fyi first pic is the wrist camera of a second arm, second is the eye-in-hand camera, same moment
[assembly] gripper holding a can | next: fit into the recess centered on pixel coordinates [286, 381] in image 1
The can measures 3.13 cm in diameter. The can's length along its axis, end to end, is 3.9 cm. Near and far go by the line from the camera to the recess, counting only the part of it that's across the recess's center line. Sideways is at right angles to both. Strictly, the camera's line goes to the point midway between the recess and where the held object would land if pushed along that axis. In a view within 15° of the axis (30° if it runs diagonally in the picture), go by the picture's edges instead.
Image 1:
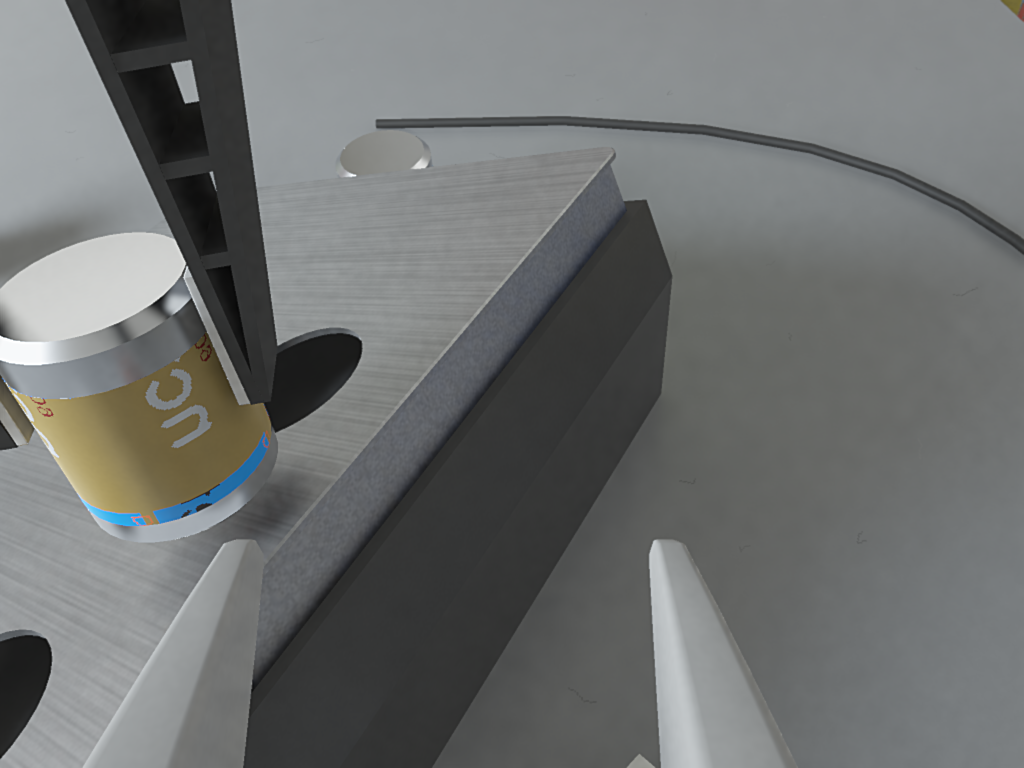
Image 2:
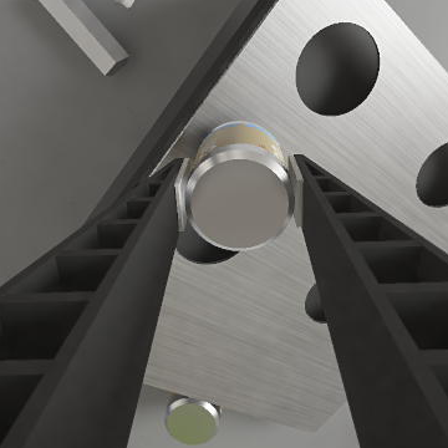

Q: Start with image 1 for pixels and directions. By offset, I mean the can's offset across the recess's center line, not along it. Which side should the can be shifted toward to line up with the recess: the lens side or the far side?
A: the far side
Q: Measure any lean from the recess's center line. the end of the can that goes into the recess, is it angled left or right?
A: left
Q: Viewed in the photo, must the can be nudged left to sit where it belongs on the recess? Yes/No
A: No
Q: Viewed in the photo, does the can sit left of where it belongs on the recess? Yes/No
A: Yes
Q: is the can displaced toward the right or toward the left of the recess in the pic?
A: toward the left
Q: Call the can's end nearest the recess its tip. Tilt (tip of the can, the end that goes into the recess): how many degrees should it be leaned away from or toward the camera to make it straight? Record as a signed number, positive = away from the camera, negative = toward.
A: -11°
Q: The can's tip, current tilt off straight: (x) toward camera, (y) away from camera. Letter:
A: y
